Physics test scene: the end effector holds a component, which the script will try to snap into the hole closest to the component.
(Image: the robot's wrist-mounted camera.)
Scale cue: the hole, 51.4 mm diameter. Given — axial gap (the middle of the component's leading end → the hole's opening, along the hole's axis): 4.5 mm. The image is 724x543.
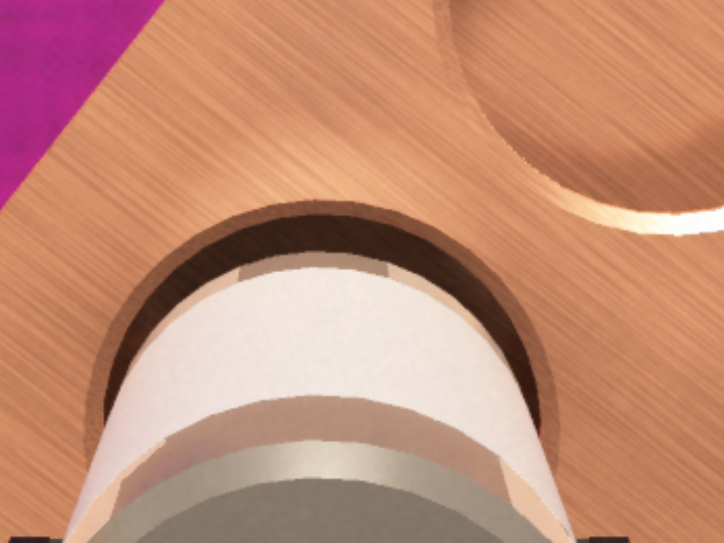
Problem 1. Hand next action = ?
It's lined up and straight, so slide it straight in.
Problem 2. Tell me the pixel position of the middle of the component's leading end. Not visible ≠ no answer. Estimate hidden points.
(319, 453)
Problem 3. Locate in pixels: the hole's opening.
(321, 434)
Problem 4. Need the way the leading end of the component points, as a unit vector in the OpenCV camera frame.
[0.00, -0.07, 1.00]
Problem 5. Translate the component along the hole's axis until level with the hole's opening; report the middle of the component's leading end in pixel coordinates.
(319, 436)
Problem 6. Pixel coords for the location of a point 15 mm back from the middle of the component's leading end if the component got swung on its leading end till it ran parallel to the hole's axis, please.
(319, 514)
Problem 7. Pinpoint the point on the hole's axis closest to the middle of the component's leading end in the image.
(321, 450)
